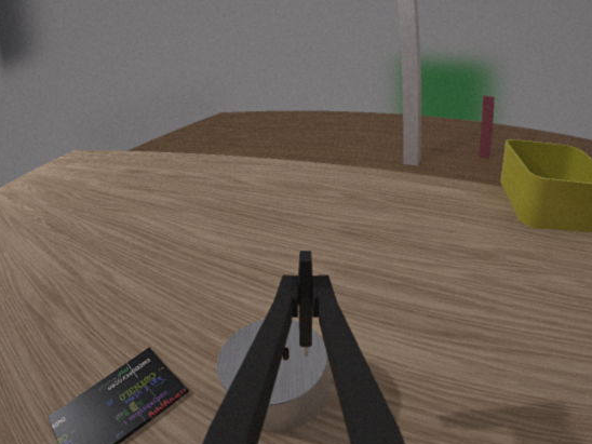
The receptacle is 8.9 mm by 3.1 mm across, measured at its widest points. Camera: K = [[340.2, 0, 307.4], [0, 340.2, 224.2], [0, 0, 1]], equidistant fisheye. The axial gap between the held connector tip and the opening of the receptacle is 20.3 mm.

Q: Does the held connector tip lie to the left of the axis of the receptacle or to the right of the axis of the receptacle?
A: right
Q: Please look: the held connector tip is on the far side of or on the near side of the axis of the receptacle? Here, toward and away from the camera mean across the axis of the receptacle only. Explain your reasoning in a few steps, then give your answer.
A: Tip at (305, 350), receptacle at (285, 353)
Gap along the axis ≈ 20.3 mm
Pushed straight in, it lands at (310, 375)
Its miss has a component of 25.9 px to the near side
Scale that way ≈ 1.5 px/mm
Offset = 25.9 / 1.5 = 17.3 mm
=> near side
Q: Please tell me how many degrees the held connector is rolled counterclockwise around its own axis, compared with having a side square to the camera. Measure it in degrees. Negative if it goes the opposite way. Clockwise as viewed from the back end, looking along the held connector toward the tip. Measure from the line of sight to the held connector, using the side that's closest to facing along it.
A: 0
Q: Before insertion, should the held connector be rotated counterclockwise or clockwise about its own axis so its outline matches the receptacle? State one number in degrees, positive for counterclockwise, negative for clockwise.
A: 2
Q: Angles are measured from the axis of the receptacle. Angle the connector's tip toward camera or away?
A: away
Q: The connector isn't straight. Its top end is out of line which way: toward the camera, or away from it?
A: away
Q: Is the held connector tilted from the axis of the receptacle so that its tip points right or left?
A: left
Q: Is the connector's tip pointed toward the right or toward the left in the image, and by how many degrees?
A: Toward the left, 7°
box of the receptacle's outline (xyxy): [283, 347, 288, 360]
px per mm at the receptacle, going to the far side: 1.4
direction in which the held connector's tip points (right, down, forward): [0.00, 0.93, 0.36]
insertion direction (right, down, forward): [0.10, 0.86, 0.50]
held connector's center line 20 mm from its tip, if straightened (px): (300, 321)
